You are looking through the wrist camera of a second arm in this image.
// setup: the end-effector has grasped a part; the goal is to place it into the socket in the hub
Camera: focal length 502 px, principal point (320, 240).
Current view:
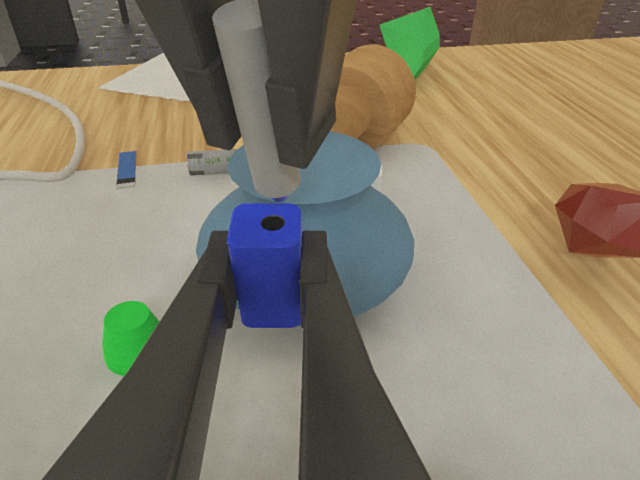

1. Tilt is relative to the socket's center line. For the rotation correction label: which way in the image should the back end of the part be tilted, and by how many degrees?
Right, 5°
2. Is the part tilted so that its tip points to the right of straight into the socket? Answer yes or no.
yes
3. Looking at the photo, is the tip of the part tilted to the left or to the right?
To the right.
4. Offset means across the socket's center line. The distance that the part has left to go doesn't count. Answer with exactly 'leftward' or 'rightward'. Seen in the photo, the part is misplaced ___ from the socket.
rightward
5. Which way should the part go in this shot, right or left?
It should go left.
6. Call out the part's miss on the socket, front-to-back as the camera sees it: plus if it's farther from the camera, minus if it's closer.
+6 mm
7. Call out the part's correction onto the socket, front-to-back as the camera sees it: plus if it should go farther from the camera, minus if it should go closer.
-6 mm
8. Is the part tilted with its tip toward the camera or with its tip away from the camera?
It's tilted 8° with its tip away from the camera.
